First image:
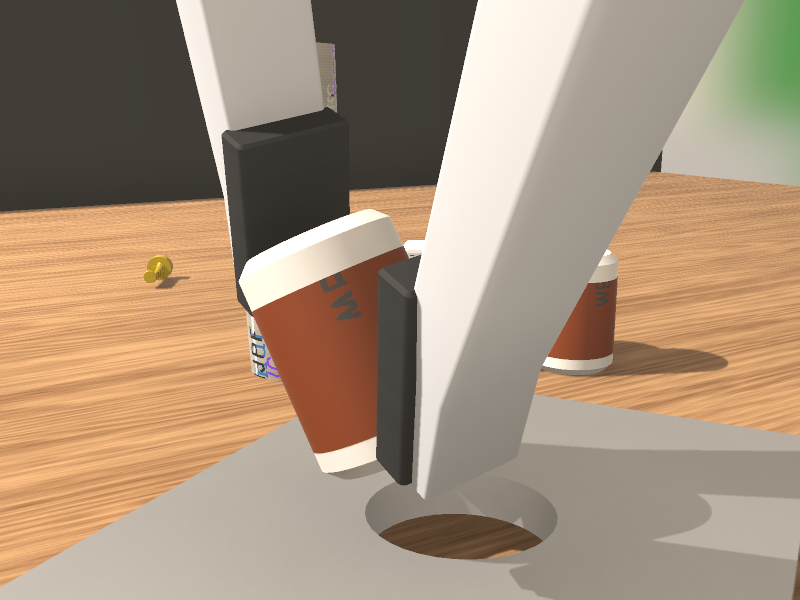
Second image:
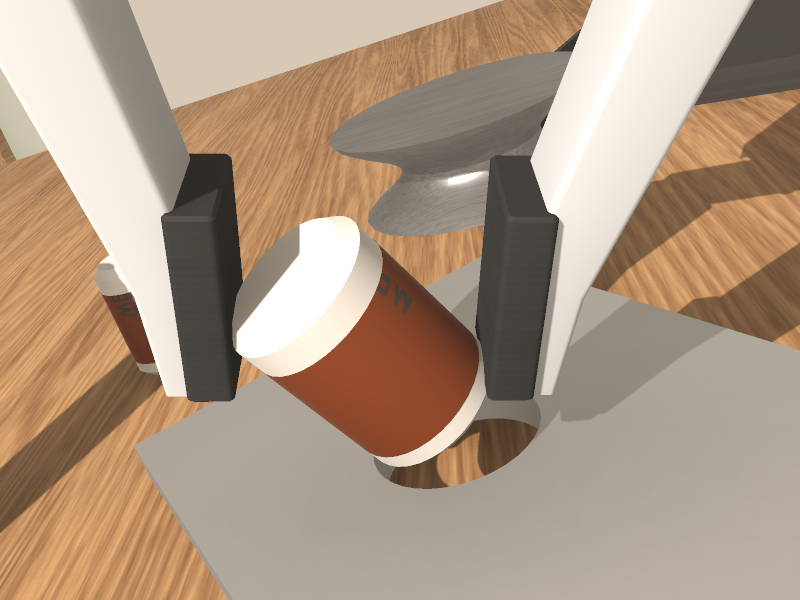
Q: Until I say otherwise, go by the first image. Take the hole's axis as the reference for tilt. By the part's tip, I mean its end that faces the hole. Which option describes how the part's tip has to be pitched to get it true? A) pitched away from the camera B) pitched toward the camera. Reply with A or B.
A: A
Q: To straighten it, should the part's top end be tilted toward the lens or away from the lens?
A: Toward the lens, 11 degrees.
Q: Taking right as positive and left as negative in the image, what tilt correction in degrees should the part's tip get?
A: -24°
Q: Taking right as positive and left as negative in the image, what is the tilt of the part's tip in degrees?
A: 24°
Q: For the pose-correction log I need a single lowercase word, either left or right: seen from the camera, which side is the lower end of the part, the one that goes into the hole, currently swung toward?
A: right
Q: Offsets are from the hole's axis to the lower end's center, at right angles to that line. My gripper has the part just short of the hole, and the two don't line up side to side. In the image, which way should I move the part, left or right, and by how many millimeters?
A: Right, 8.4 mm
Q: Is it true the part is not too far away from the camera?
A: Yes
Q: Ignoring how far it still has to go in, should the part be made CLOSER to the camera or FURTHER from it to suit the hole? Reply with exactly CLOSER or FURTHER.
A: FURTHER
